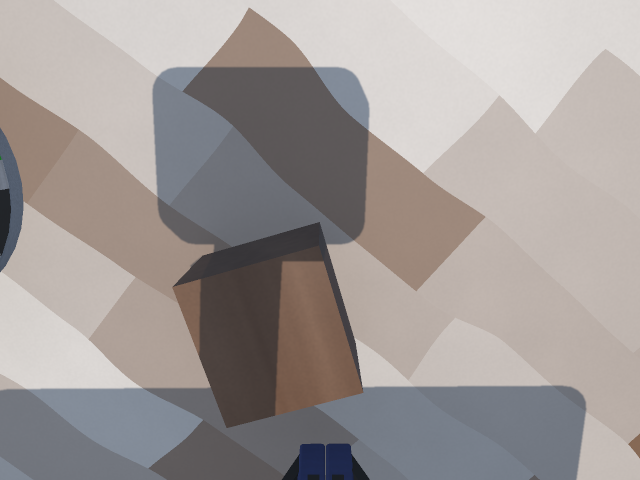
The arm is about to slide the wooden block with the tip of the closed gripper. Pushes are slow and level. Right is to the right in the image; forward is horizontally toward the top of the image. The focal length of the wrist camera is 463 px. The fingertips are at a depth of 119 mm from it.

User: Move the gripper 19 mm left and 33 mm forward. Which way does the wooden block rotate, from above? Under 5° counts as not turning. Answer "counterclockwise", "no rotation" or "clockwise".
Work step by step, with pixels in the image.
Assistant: The push goes from (325, 465) to (248, 346).
In the image, it goes mostly up.
The center of mass is at (276, 318).
The push's line passes left of the center of mass.
Pushing up, left of the center of mass, turns it clockwise.
Answer: clockwise
